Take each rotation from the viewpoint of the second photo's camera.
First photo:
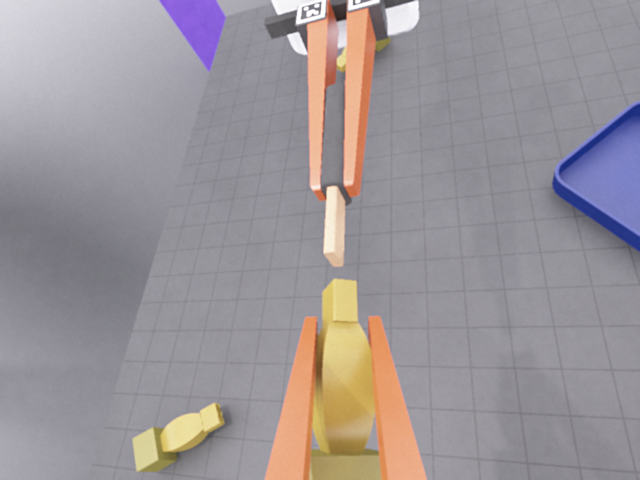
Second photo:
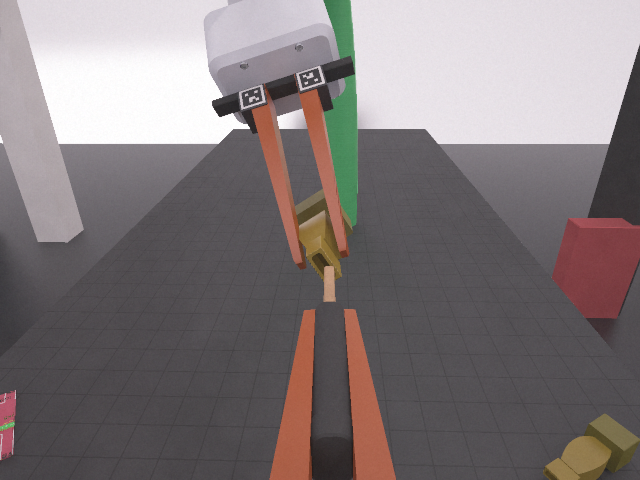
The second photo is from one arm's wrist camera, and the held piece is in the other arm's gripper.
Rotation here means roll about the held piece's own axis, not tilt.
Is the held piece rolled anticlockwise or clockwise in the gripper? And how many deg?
Anticlockwise, 16°

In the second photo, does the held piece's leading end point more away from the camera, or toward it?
Toward

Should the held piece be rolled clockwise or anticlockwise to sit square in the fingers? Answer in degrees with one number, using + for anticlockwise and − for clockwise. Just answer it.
-16
